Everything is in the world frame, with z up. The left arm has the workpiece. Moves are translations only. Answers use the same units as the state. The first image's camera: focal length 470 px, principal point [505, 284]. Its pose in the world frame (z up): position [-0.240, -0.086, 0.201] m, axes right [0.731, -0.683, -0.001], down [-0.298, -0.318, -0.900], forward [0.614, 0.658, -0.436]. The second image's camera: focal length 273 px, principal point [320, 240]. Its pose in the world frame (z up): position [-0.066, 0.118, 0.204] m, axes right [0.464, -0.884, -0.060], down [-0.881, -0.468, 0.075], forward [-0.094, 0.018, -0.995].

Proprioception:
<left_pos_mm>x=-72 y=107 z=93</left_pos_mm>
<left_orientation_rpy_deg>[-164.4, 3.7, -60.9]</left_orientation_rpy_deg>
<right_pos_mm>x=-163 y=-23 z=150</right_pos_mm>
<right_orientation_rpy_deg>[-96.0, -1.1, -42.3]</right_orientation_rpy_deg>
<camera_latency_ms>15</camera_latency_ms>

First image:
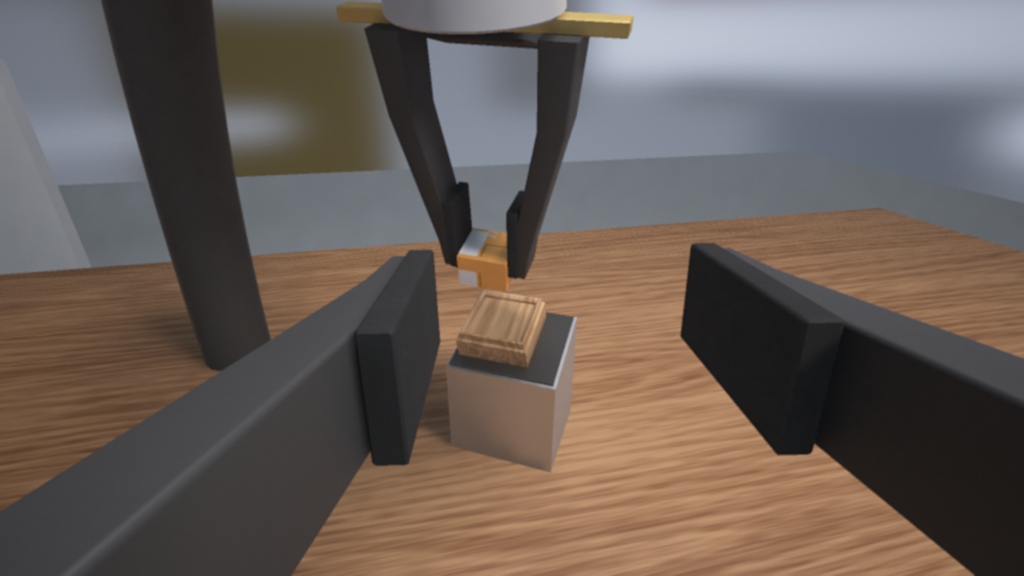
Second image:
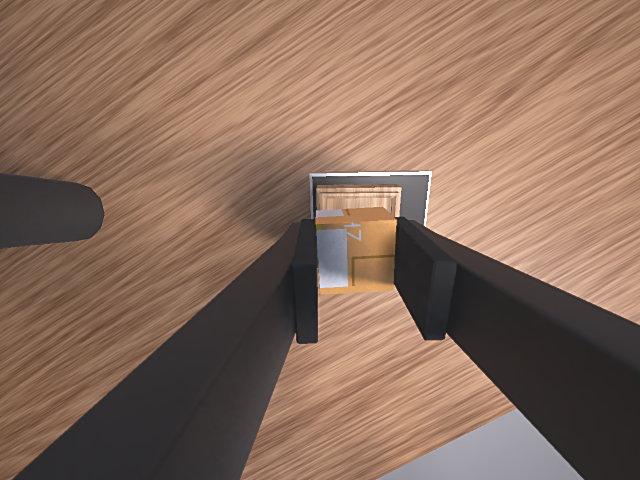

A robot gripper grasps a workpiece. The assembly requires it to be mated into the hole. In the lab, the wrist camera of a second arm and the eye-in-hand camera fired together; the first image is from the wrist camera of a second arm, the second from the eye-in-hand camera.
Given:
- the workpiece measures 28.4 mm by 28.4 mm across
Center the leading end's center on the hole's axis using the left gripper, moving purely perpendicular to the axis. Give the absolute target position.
x=-74 y=99 z=92
